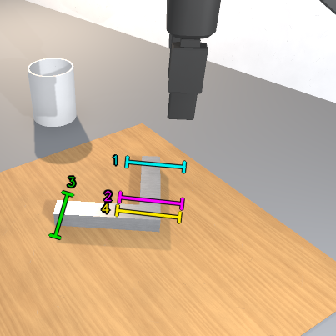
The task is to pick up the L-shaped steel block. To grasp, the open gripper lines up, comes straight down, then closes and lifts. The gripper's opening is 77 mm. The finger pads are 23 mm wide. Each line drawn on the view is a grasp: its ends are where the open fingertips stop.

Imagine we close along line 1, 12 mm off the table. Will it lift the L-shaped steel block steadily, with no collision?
No
